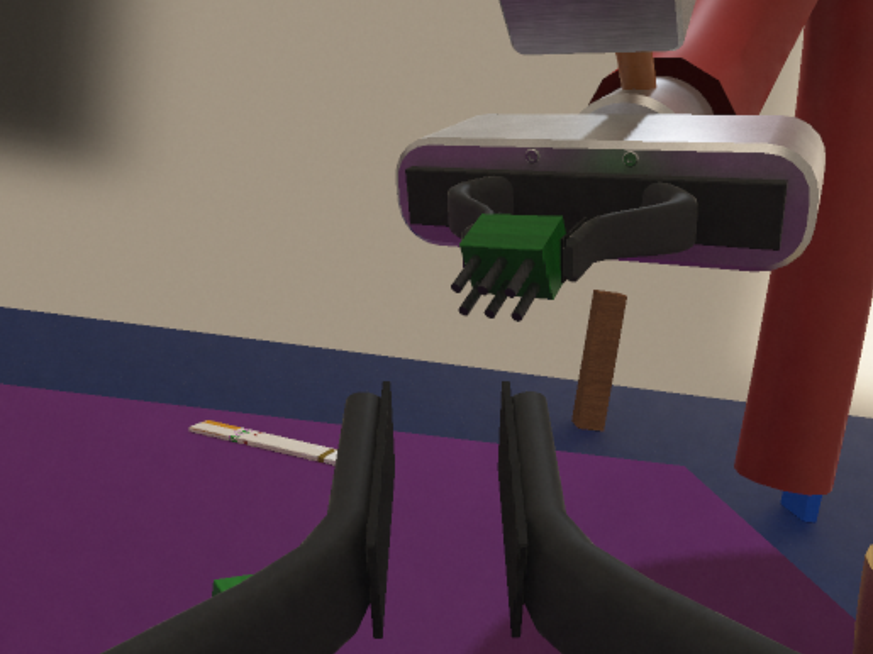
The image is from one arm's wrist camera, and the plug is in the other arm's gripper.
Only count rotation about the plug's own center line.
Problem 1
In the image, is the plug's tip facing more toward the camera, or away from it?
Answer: Toward
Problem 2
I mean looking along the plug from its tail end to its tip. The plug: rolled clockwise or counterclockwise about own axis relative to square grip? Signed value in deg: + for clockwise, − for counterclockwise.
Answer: 4
